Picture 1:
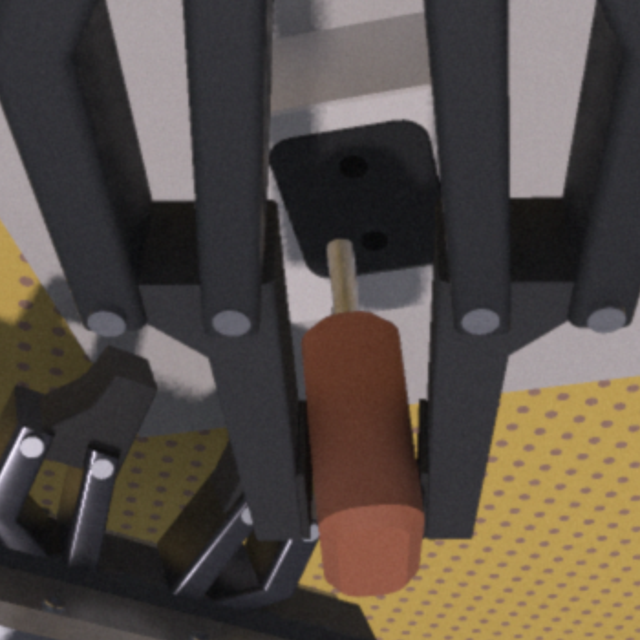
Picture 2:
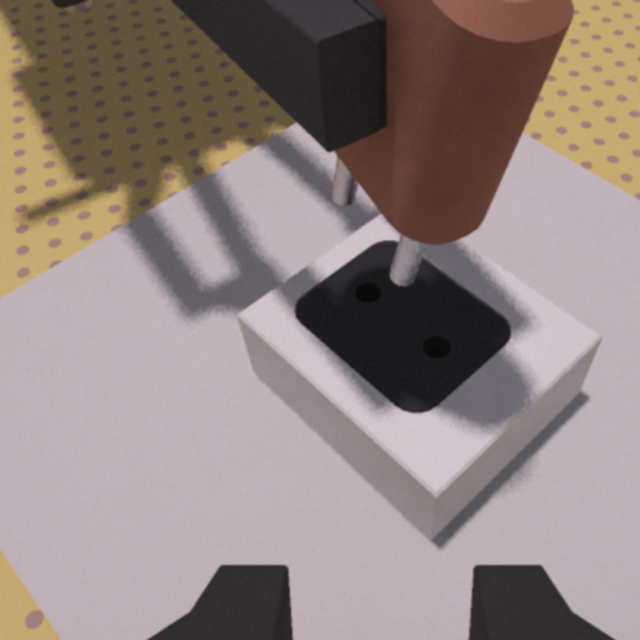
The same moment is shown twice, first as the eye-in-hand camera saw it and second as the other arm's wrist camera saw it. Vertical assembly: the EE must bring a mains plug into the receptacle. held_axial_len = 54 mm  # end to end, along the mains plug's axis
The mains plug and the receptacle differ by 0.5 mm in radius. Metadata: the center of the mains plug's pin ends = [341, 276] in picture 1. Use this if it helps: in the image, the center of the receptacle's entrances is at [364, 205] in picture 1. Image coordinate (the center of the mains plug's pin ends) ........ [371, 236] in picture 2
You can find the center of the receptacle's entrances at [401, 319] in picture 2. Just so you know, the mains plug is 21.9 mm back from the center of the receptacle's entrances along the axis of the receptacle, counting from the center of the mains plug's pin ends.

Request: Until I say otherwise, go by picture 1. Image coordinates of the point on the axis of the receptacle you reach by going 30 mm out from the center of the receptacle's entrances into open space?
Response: [363, 326]
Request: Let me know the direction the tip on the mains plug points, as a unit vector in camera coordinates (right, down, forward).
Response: [-0.10, -0.90, 0.41]
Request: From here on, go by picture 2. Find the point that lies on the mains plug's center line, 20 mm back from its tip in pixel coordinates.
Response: [392, 150]
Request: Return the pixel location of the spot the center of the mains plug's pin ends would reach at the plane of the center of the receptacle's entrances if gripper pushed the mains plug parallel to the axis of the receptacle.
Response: [374, 314]
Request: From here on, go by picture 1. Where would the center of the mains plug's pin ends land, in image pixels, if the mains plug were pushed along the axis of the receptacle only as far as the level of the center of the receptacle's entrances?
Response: [342, 190]
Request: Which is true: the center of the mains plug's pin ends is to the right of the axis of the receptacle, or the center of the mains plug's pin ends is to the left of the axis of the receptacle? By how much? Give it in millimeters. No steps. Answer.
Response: 4.0 mm left
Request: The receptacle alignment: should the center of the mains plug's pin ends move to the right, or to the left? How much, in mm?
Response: 4.0 mm right
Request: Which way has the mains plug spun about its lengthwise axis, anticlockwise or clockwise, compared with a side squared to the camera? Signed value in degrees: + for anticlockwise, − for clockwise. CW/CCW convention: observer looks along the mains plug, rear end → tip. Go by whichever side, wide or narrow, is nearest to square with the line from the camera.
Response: -2.0
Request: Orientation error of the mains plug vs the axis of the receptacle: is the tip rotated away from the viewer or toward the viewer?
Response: Toward
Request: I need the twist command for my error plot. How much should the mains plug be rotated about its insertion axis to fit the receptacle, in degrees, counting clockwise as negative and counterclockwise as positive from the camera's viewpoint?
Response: 11.1°
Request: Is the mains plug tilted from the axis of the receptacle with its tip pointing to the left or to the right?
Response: Left
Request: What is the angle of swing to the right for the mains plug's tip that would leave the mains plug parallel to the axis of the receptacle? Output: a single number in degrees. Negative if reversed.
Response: +6.3
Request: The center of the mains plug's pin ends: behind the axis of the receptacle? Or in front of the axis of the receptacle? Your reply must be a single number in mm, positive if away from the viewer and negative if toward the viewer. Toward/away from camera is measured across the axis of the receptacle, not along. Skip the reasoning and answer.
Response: -3.7
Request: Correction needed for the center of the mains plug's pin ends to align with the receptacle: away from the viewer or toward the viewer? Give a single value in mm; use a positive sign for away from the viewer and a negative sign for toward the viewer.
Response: +3.7
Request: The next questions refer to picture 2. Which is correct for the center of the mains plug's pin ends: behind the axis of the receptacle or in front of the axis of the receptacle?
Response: Behind
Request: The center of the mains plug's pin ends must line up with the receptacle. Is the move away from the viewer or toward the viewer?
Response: Toward
